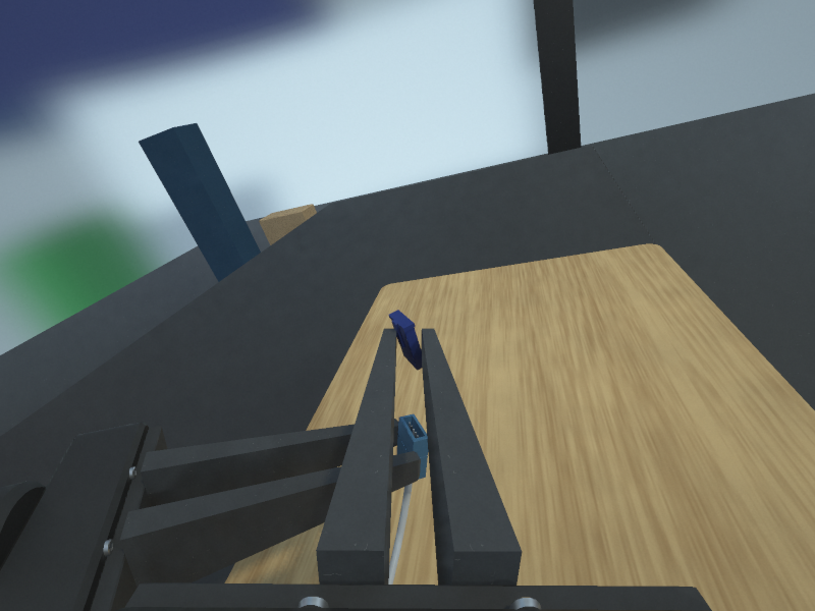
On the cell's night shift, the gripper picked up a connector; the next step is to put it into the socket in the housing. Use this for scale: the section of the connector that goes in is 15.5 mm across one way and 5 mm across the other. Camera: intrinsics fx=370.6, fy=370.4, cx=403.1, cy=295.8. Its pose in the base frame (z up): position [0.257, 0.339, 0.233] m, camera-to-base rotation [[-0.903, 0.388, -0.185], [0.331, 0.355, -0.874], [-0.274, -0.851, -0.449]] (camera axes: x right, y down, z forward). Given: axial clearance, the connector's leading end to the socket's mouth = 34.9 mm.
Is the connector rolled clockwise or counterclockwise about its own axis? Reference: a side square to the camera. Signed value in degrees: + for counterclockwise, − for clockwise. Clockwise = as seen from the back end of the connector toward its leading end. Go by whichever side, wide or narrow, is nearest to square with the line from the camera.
16
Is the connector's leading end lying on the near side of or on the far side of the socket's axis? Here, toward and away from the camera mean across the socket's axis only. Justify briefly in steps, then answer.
Leading end at (414, 360), socket at (413, 426)
Gap along the axis ≈ 34.9 mm
Pushed straight in, it lands at (410, 419)
Its miss has a component of 6.9 px to the far side
Scale that way ≈ 1.32 px/mm
Offset = 6.9 / 1.32 = 5.2 mm
So: far side
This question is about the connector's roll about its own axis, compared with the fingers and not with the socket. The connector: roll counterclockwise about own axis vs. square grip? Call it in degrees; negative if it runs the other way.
26
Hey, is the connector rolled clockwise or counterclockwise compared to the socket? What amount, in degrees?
counterclockwise, 3°
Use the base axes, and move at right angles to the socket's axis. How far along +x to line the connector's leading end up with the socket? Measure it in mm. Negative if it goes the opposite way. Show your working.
Move right ≈ 2.2 mm, along [-0.86, 0.40, -0.32]
Move to the far side ≈ -5.3 mm, along [-0.38, -0.92, -0.14]
x: 2.2 × -0.86 + -5.3 × -0.38 = 0.1 mm
So: 0.1
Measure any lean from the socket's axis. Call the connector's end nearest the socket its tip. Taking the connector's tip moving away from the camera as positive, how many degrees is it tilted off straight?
9°
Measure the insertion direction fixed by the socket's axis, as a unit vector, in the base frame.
[0.35, 0.00, -0.94]
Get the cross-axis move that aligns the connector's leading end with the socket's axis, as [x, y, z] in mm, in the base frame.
[0.1, 5.7, 0.0]
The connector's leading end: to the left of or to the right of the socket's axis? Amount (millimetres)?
left, 2.2 mm
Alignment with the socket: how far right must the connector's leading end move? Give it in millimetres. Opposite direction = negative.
2.2
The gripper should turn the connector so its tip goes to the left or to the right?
So the tip goes to the left.
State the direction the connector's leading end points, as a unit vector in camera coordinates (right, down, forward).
[0.27, 0.85, 0.45]
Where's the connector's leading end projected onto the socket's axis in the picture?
(418, 366)
